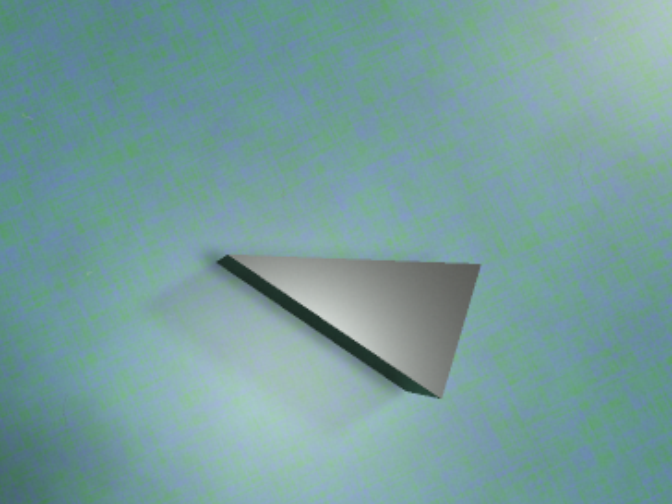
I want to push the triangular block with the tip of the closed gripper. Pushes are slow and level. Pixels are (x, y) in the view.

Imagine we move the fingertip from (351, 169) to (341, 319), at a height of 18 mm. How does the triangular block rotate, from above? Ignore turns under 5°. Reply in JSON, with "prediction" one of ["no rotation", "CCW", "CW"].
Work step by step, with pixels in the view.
In the view, it goes mostly down.
The center of mass is at (367, 306). Projected to the push's height, it's at (373, 306).
The push's line passes left of the center of mass.
Pushing down, left of the center of mass, turns it counterclockwise.
Answer: {"prediction": "CCW"}
